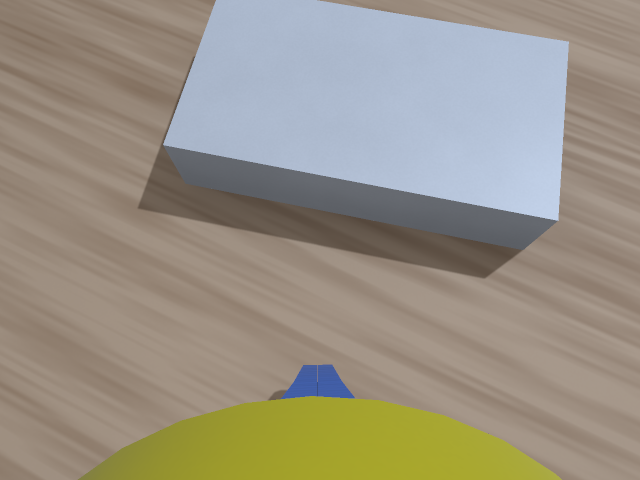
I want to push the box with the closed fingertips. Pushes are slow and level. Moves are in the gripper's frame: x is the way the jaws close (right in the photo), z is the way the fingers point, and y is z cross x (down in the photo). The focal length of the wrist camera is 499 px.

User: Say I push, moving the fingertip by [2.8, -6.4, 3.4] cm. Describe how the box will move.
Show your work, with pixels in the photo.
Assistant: The push goes from [317, 373] to [391, 162].
In the photo, it goes mostly up.
The center of mass is at [370, 115].
The push's line passes right of the center of mass.
Pushing up, right of the center of mass, turns it counterclockwise.
Answer: It slides, and turns counterclockwise by about 10° (seen from above).
